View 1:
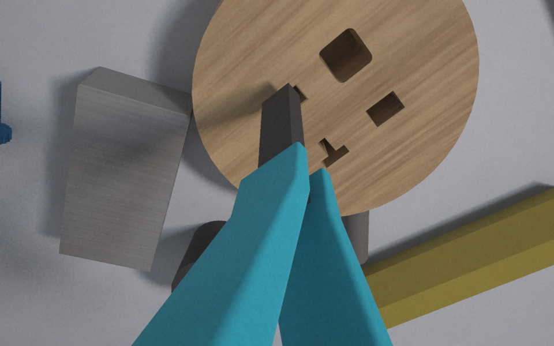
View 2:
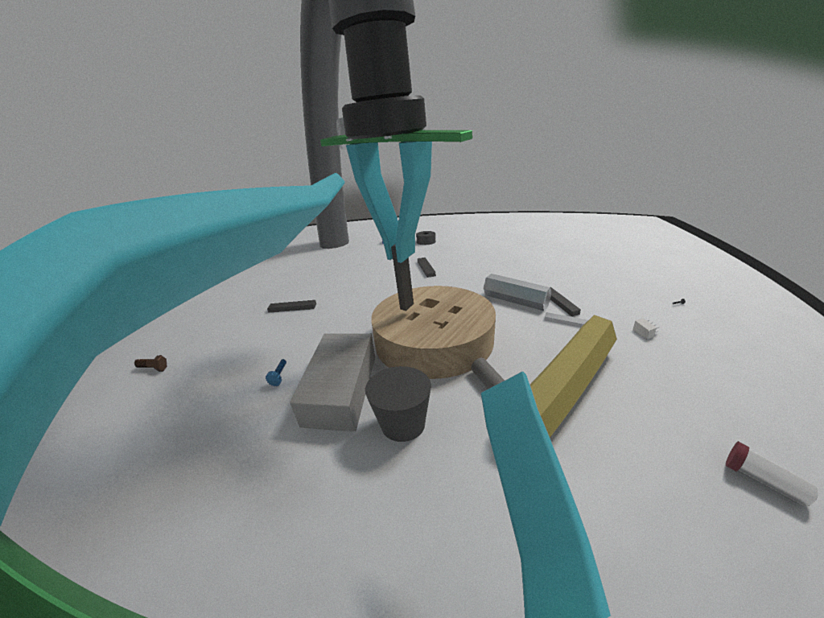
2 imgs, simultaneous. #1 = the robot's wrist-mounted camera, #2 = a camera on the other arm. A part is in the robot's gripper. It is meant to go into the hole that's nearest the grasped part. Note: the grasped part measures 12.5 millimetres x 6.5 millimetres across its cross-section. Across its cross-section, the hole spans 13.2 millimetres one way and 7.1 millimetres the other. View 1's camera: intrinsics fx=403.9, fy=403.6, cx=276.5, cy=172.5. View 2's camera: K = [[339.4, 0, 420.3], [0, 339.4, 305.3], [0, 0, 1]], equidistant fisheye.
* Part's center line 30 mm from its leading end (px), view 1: (281, 140)
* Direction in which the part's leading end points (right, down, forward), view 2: [0.08, 0.82, 0.57]
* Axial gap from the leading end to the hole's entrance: 7.2 mm
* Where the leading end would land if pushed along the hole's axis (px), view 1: (279, 91)
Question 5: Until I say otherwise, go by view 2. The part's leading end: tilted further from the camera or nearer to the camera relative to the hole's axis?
Further
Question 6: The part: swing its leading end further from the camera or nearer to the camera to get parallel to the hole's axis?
Nearer
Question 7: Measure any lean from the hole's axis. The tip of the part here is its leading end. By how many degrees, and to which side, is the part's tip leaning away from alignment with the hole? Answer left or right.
2 degrees, right
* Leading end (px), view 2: (407, 307)
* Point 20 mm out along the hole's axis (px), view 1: (292, 123)
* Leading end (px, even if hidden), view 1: (280, 98)
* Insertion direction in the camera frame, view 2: [0.06, 0.88, 0.47]
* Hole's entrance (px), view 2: (412, 316)
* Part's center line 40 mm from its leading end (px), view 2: (402, 267)
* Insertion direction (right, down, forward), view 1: [-0.06, -0.50, 0.86]
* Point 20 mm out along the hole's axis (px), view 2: (411, 296)
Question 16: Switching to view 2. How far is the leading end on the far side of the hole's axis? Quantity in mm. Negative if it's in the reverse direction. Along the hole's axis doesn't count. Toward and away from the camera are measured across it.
+3.8
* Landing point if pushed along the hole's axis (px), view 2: (407, 314)
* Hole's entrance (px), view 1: (288, 103)
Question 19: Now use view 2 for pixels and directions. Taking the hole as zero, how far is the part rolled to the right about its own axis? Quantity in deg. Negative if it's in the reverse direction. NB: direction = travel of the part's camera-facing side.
0
